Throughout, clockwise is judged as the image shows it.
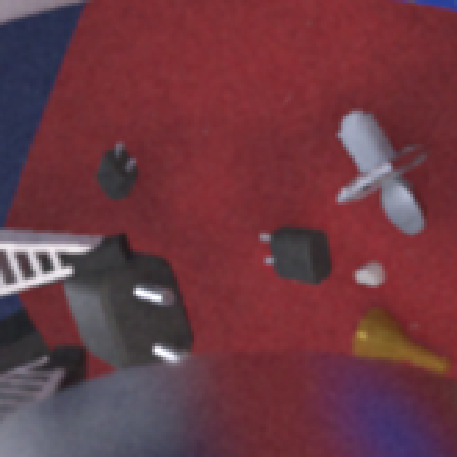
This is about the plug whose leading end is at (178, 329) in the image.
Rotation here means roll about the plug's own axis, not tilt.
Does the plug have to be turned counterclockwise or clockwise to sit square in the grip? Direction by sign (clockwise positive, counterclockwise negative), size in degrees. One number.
-2
